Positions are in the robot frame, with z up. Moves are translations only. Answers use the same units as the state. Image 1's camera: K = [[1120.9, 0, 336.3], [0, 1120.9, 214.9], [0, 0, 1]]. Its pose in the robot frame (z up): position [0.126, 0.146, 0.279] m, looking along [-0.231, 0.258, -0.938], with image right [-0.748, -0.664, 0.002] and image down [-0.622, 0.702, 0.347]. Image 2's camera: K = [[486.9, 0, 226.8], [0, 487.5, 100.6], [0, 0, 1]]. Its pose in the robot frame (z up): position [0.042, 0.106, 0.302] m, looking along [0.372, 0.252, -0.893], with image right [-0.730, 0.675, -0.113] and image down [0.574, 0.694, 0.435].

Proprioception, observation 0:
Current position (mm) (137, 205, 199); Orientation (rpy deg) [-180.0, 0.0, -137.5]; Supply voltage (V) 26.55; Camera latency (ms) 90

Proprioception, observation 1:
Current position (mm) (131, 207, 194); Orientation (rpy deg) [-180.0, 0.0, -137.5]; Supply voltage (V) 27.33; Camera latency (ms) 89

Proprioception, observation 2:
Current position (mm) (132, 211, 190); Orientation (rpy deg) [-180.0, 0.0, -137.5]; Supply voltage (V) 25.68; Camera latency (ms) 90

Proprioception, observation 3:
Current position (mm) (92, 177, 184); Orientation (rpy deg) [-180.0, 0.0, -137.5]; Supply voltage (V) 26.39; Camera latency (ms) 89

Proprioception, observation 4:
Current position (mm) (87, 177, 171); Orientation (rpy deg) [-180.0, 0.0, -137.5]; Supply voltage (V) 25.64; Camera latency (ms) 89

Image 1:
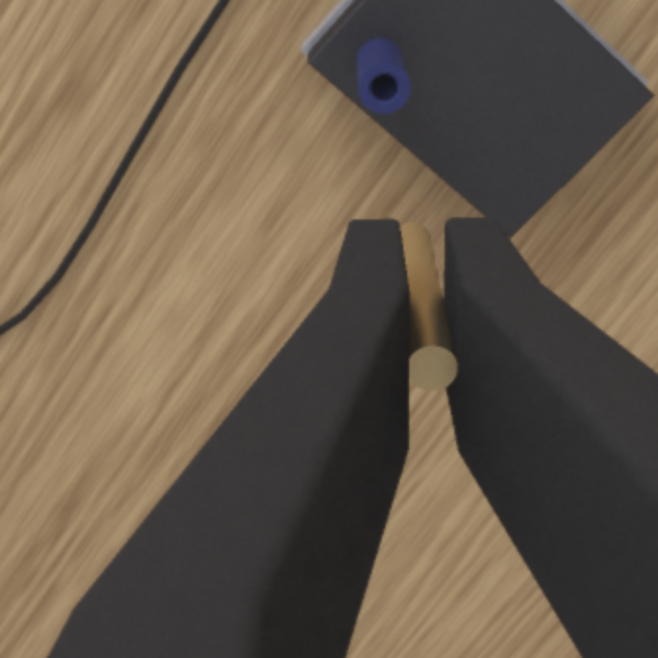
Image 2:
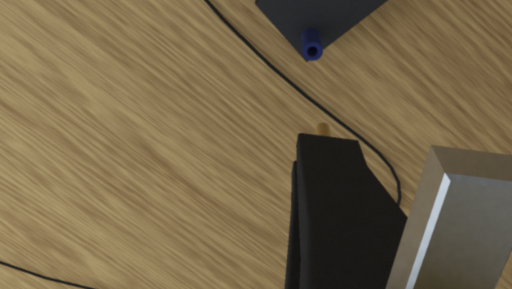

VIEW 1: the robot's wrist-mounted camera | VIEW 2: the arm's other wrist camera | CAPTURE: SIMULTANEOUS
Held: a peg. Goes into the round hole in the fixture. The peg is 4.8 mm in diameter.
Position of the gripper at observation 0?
(137, 205, 199)

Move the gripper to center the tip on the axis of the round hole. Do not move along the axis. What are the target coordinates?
(87, 177, 171)

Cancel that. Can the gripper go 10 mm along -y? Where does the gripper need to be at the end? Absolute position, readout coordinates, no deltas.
(87, 167, 171)
